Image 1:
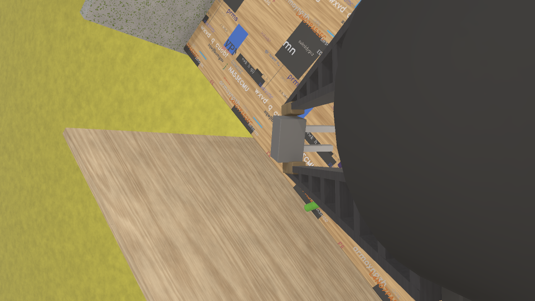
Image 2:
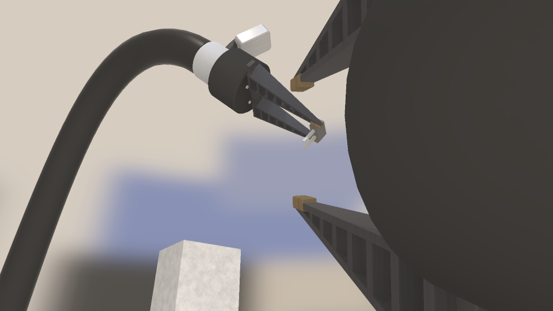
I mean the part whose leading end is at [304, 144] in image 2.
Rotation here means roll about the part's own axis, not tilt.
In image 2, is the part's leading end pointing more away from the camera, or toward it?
toward
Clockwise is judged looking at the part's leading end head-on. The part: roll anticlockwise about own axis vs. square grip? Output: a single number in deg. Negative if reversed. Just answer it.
+15
